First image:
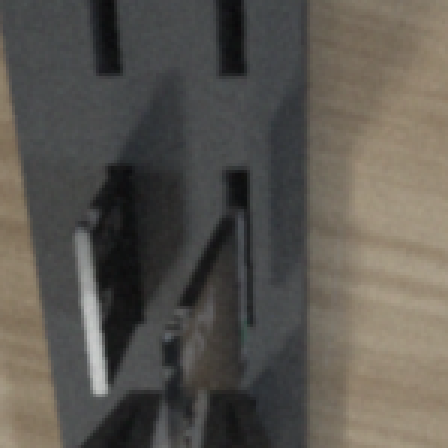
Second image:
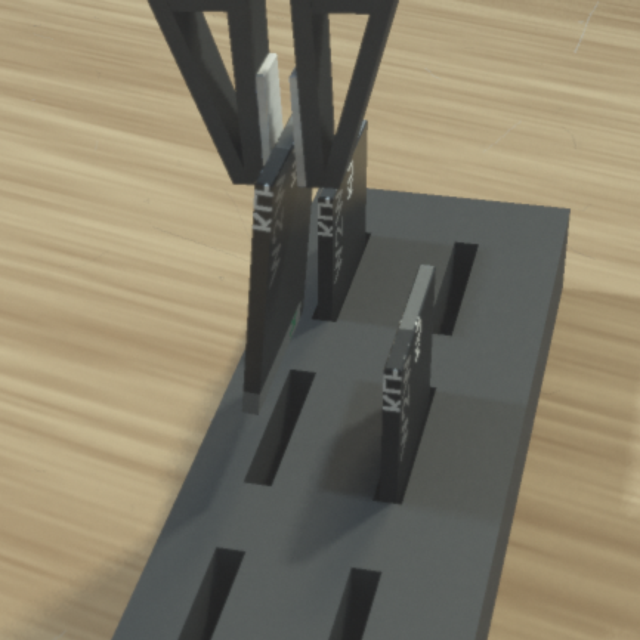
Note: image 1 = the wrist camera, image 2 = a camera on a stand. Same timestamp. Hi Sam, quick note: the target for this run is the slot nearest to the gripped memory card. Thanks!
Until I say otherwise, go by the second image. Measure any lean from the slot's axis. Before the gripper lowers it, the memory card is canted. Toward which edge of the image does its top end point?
Right
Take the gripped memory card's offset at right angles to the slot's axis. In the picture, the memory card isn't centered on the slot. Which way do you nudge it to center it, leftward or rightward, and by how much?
Rightward, 0.9 mm
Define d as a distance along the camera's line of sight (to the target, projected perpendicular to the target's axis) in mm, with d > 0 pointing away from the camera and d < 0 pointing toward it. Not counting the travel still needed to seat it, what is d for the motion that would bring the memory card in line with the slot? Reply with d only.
-0.8
